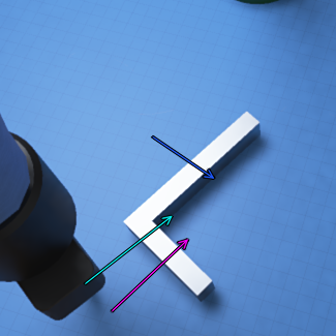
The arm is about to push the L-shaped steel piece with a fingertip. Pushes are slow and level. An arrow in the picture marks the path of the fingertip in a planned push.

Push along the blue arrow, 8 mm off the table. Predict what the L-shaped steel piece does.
It slides, and turns clockwise by about 20° (seen from above).
